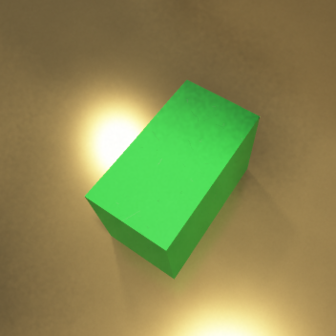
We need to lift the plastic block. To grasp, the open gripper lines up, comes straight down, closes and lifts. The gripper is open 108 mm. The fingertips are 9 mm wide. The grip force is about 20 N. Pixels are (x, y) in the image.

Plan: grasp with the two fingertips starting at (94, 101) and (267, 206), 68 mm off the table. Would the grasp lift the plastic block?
No
